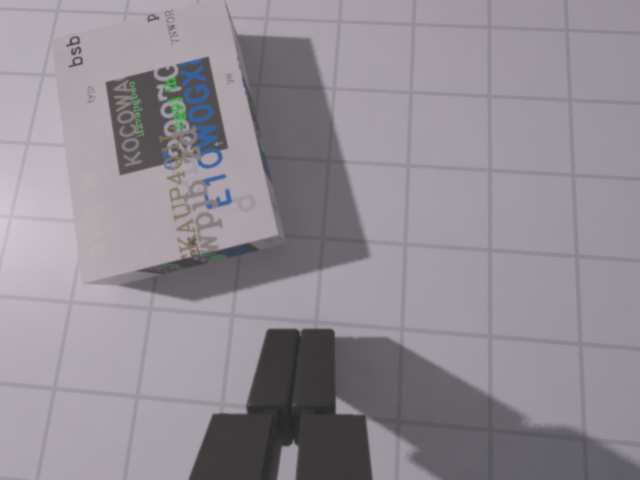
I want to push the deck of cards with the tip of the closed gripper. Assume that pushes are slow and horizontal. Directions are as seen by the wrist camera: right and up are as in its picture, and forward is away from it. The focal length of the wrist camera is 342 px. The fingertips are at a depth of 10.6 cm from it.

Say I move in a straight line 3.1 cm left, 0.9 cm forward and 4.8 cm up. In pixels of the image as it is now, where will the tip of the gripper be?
(209, 195)

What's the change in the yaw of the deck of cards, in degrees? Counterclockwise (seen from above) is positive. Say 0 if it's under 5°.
0

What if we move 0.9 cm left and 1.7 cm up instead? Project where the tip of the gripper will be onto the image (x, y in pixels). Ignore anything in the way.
(272, 290)
